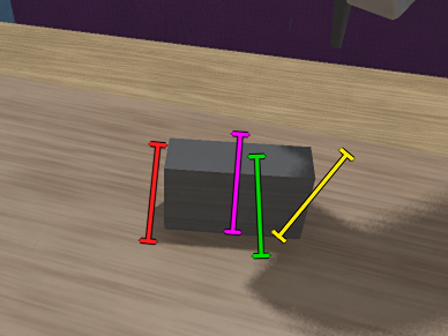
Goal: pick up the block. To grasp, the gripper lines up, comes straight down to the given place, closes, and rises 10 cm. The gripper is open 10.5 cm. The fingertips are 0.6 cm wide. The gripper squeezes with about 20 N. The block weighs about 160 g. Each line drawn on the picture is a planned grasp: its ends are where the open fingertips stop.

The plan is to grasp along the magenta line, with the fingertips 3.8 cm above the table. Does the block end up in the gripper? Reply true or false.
true
